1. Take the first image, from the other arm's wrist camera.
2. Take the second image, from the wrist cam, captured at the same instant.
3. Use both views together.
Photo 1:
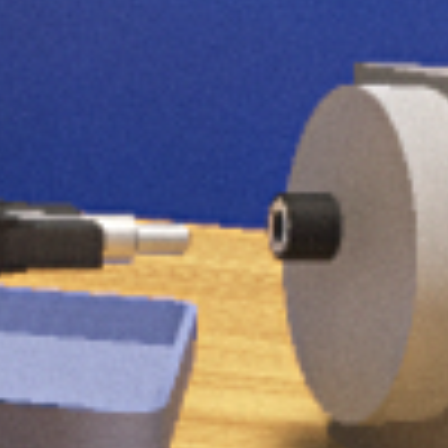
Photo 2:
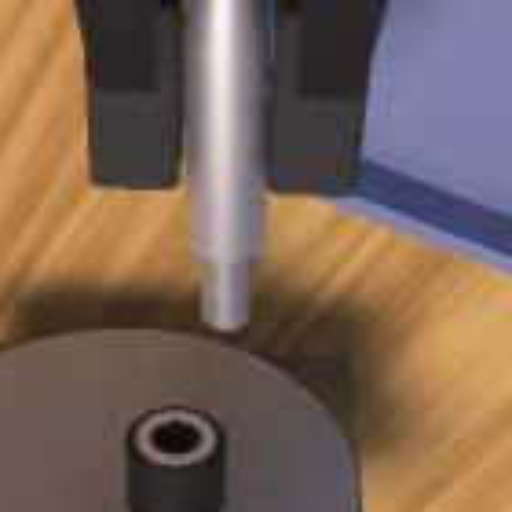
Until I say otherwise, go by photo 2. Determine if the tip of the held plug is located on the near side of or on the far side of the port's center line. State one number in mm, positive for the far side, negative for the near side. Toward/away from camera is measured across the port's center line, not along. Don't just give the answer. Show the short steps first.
Photo 2: leading end at (226, 320), port at (176, 437)
Photo 1: leading end at (187, 240), port at (278, 226)
Let g be the gap along the axis, d the offset away from photo 2's camera, and s the offset to the right in photo 2
s ≈ 5.6 mm
In photo 2 it looks 13.5 mm out along the axis: 0.74 g + 0.67 d - 0.02 s = 13.5
In photo 1 it looks 2.7 mm across the axis (down is positive): 0.99 d - 0.14 s = 2.7
Solving: g = 15.2 mm, d = 3.5 mm
Answer: 3.5
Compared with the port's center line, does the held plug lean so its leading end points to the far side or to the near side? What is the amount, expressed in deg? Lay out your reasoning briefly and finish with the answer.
If it were straight, the held plug would be seen about 53° from end-on
It's seen about 53° from end-on
Its tail end leans 53 - 53 = 0°
Answer: 0 deg
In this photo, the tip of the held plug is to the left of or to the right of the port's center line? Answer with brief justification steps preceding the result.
Leading end at (226, 320), port at (176, 437)
Gap along the axis ≈ 15.2 mm
Pushed straight in, it lands at (222, 420)
Its miss has a component of 46.0 px right
Scale that way ≈ 8.23 px/mm
Offset = 46.0 / 8.23 = 5.6 mm
Answer: right
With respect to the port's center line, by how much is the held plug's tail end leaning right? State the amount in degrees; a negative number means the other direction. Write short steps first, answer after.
Leading end at (226, 320)
30 mm back along its center line: (226, 75)
If it were straight, that would be at (236, 74)
The difference has a component of 10.9 px left
At about 10.22 px/mm, that's 10.9 / 10.22 = 1.1 mm
Its tail end leans asin(1.1 / 30) = 2° that way, so its leading end points right
Answer: -2
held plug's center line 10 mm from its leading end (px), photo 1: (135, 239)
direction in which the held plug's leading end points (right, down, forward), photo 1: [0.92, 0.04, 0.38]
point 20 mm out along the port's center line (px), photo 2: (177, 303)
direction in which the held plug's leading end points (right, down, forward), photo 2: [0.01, 0.73, 0.68]
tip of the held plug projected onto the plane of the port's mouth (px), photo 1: (266, 241)
